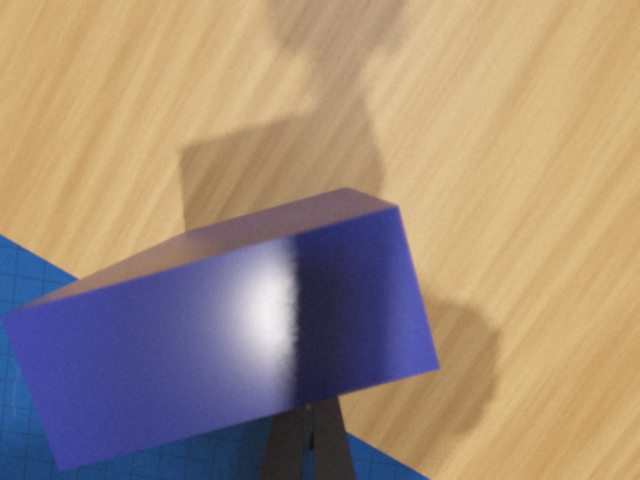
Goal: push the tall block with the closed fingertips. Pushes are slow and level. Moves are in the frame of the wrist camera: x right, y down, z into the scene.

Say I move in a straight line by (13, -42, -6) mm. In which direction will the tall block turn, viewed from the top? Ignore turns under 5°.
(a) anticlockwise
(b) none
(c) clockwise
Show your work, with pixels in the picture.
The push goes from (308, 399) to (355, 255).
In the picture, it goes mostly up.
The center of mass is at (260, 272). Projected to the push's height, it's at (267, 257).
The push's line passes right of the center of mass.
Pushing up, right of the center of mass, turns it counterclockwise.
Answer: a

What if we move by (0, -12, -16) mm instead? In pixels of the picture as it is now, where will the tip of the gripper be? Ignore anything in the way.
(306, 372)
